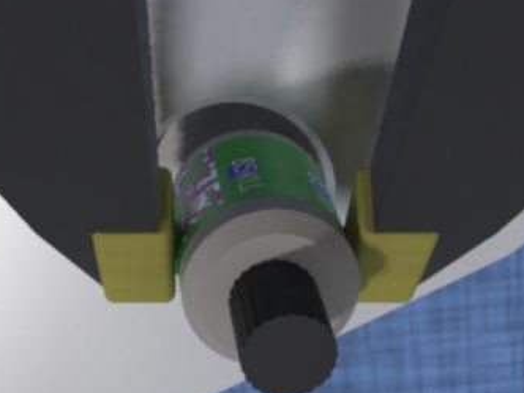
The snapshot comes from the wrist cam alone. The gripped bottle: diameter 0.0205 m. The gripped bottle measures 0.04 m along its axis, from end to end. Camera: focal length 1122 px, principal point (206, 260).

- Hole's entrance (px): (233, 196)
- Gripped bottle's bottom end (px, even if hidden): (245, 195)
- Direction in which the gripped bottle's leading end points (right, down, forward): [-0.08, -0.47, 0.88]
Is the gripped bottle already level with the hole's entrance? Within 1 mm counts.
No
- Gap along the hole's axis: 5 mm
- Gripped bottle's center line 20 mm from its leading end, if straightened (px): (251, 249)
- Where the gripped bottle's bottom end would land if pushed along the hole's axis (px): (244, 184)
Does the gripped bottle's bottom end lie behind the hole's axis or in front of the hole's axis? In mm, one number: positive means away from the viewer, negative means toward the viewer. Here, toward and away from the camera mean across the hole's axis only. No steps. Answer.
-1
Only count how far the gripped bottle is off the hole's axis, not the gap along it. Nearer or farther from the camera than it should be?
nearer
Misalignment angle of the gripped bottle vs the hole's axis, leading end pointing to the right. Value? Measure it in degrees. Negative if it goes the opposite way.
-4
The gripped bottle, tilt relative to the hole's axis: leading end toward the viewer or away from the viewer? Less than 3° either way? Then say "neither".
Toward
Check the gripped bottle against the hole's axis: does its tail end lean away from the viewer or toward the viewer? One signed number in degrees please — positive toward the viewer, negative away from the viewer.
-7
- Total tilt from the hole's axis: 8°
